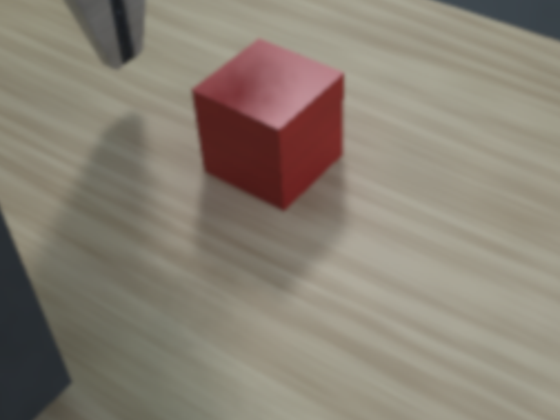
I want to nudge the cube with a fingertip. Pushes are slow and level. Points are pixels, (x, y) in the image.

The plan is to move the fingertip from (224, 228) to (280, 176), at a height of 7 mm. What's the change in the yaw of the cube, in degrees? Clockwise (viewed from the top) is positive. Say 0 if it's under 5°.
-30
